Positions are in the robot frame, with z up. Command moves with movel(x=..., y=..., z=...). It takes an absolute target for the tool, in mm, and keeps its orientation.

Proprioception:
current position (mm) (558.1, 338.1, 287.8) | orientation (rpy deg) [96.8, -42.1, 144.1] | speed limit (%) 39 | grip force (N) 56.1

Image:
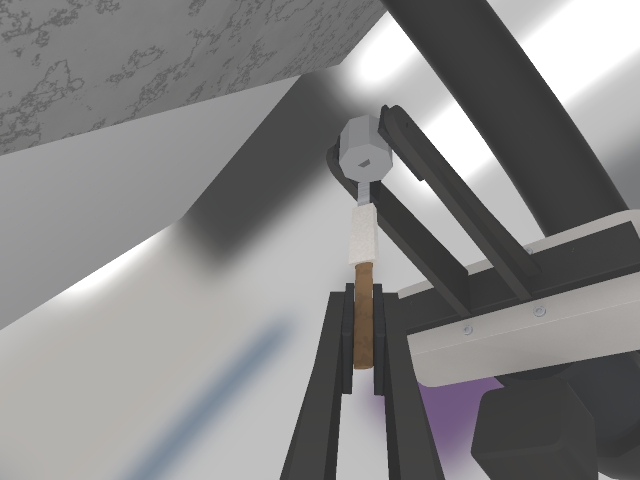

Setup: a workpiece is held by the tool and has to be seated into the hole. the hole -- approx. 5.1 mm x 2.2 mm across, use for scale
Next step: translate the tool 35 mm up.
movel(x=558.1, y=338.1, z=322.8)
